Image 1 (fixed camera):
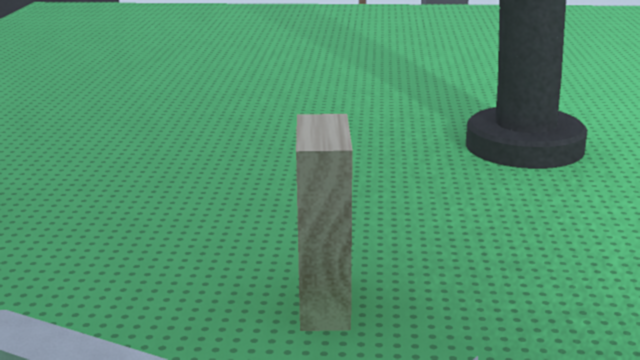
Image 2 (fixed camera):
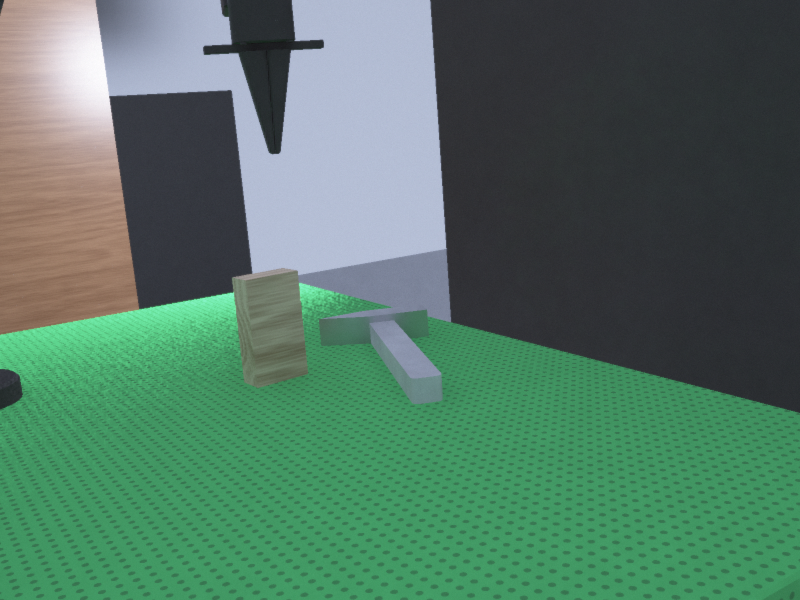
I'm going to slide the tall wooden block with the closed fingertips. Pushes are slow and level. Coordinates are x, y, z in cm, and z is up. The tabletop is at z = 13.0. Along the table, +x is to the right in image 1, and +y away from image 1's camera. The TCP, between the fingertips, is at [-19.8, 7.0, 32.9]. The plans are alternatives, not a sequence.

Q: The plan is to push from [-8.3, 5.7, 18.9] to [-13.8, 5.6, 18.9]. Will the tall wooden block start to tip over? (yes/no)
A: yes

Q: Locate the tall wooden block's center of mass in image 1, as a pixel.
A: [323, 221]

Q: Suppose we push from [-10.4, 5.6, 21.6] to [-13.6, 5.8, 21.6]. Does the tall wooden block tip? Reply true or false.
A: true

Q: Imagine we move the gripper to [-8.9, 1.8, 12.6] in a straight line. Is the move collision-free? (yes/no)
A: no

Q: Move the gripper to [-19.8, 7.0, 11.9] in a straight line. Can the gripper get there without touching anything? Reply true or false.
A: false
